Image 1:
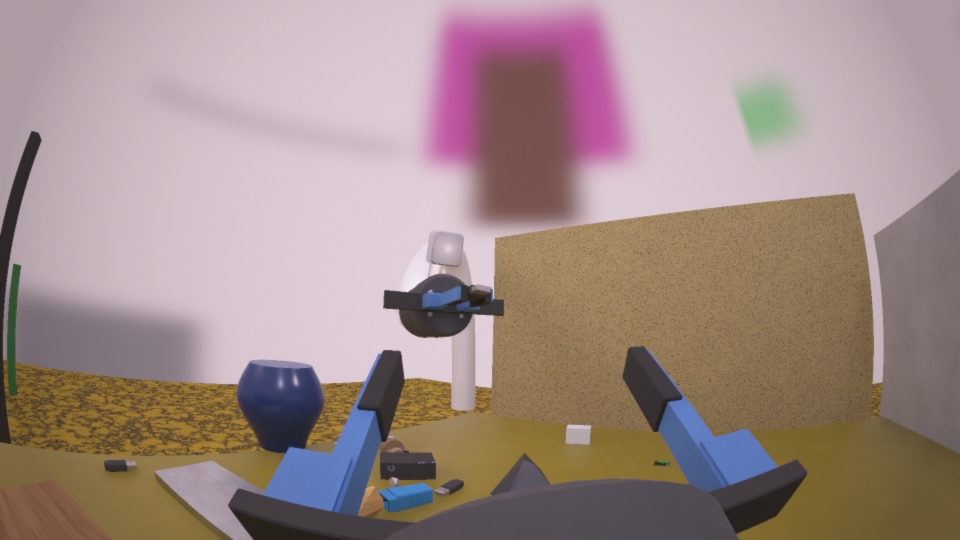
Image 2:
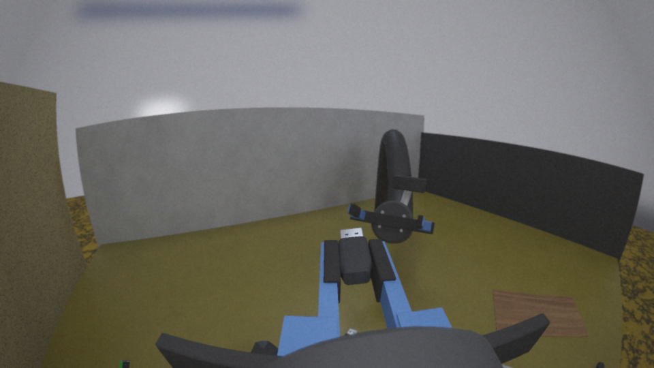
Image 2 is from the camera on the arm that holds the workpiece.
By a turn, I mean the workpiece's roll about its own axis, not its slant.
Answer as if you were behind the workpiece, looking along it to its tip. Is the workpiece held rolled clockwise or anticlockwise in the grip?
Anticlockwise

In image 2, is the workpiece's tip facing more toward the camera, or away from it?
Away
